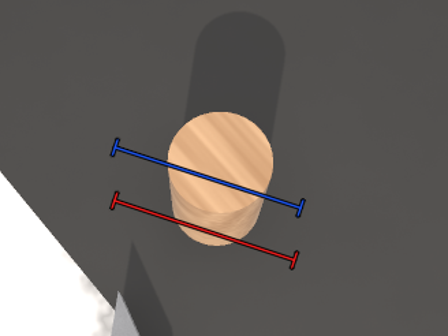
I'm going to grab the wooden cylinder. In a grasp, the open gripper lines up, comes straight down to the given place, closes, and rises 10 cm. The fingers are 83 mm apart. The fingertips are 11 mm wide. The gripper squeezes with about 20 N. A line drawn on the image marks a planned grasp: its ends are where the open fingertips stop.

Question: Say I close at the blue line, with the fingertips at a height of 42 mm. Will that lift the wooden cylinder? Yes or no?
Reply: Yes
